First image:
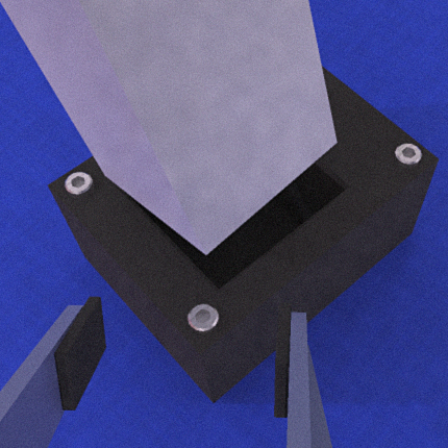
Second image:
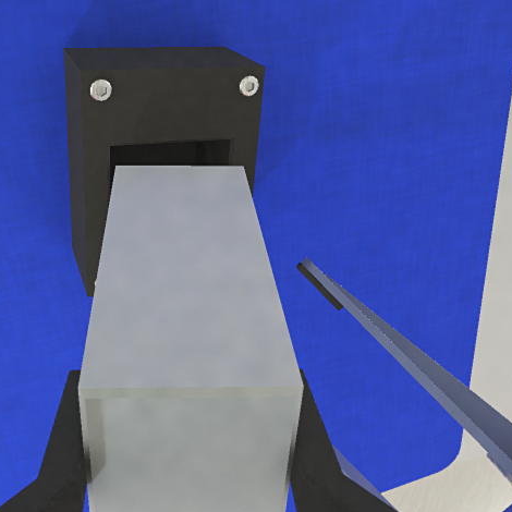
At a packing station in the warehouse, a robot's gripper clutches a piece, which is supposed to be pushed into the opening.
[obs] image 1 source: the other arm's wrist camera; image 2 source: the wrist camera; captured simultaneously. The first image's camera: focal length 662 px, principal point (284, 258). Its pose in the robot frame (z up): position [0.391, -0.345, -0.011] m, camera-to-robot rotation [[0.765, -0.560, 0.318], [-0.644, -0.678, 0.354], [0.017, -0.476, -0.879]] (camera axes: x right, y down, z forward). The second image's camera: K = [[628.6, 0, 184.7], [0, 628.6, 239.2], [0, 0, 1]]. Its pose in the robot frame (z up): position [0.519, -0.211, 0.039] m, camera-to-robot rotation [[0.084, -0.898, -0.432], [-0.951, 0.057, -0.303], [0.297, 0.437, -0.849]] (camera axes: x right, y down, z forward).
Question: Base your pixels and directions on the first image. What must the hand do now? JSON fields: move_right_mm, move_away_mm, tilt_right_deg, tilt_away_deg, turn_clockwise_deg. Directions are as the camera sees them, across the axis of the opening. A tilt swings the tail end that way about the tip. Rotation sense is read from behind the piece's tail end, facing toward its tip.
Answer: {"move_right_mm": 1.9, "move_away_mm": 1.4, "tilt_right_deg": 12, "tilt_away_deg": -11, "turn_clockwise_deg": 2}
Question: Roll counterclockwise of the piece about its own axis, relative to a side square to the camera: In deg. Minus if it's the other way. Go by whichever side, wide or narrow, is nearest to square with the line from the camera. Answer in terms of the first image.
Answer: 25
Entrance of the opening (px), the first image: (229, 182)
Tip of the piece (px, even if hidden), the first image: (218, 163)
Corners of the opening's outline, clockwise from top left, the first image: (112, 177), (237, 93), (345, 187), (218, 287)
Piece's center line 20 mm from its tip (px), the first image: (190, 92)
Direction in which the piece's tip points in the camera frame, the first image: [0.21, 0.60, 0.77]
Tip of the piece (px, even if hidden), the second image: (179, 220)
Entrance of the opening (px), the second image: (170, 201)
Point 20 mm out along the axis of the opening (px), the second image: (189, 227)
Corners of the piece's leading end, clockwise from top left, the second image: (120, 167), (238, 168), (232, 267), (124, 268)
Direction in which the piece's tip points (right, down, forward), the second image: [-0.03, -0.50, 0.87]
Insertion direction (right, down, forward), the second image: [-0.30, -0.44, 0.85]
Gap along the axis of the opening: 9.6 mm
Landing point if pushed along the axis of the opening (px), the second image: (170, 208)
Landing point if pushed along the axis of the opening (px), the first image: (221, 187)
